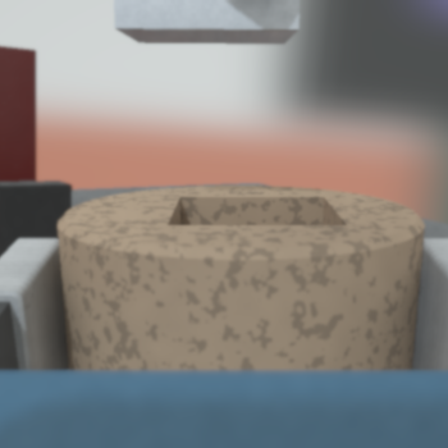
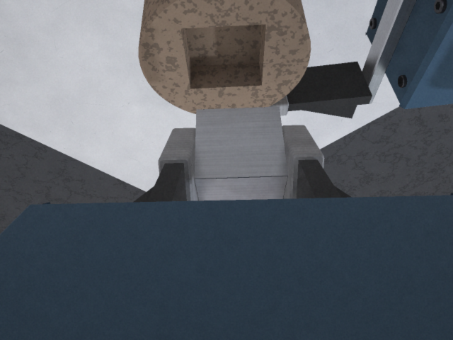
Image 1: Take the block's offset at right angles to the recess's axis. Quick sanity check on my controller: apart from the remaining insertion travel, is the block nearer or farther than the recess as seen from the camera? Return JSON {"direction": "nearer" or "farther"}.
{"direction": "nearer"}

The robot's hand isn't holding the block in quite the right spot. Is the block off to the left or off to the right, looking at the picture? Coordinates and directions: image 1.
It's off to the left.

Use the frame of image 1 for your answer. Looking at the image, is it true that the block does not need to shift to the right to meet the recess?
No
